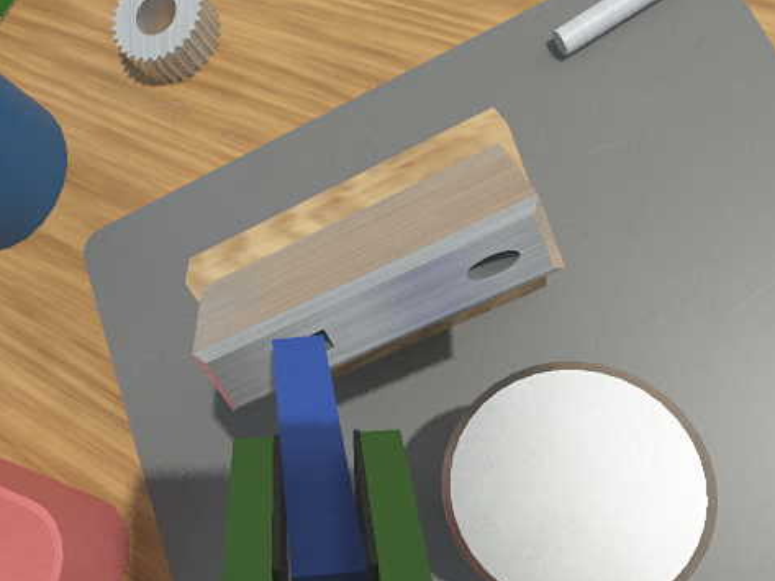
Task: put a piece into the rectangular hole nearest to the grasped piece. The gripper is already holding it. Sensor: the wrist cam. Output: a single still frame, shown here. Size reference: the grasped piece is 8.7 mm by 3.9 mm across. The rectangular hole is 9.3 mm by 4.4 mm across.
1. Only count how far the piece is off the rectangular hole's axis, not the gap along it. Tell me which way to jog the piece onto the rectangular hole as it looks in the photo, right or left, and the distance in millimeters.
Right, 1.4 millimeters
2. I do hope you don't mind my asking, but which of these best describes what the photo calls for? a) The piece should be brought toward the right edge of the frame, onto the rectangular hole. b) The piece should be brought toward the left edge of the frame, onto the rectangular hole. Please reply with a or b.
a
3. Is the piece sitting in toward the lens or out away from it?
in
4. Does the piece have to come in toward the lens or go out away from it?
out
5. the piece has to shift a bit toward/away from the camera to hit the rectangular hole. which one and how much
away, 4.9 mm
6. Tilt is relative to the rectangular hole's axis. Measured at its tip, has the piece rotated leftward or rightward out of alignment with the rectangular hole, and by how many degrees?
Leftward, 2.4°
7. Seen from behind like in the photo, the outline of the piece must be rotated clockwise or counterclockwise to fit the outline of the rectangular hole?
counterclockwise
